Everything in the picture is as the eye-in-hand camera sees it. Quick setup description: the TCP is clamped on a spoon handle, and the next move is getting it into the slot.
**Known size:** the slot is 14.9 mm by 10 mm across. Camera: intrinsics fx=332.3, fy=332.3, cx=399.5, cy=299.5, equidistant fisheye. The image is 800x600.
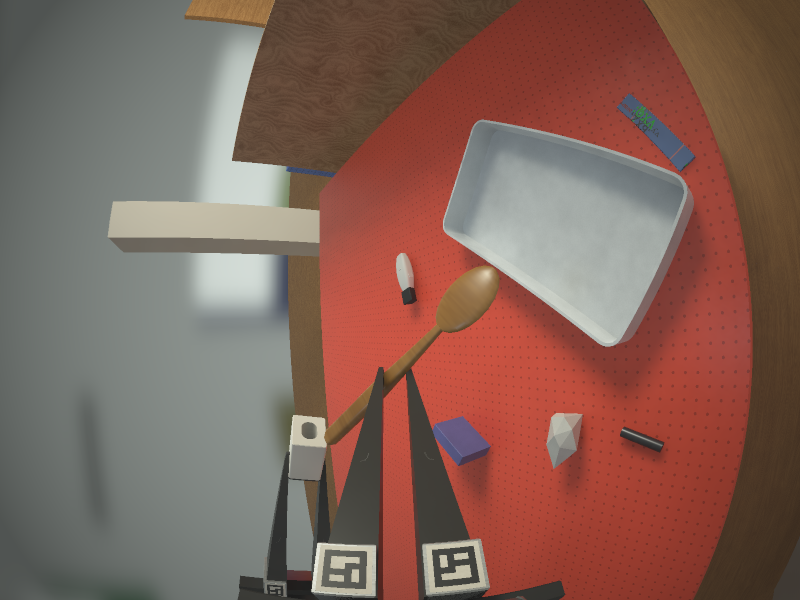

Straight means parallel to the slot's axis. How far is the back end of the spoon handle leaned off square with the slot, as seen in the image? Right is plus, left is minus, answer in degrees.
26°
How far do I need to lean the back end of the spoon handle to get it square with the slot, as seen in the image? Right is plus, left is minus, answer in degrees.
-26°
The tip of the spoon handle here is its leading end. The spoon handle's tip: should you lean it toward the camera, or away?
away
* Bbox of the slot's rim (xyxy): [301, 422, 317, 439]
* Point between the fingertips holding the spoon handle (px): (394, 369)
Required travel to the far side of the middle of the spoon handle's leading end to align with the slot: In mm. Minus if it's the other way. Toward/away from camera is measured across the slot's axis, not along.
6.5
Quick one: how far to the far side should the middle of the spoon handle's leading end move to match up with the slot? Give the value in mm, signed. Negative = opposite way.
6.5
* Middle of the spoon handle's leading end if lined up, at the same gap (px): (309, 429)
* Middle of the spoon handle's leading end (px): (327, 440)
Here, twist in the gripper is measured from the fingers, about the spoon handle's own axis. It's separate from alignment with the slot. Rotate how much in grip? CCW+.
-34°
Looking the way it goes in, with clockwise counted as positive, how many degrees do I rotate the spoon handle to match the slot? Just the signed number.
+19
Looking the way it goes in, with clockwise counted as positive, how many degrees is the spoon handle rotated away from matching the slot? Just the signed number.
-19
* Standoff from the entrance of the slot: 1.2 mm
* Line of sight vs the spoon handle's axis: 54°
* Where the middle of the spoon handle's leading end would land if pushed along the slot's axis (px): (327, 441)
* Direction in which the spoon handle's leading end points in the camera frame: [-0.66, 0.73, 0.17]
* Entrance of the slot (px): (309, 430)
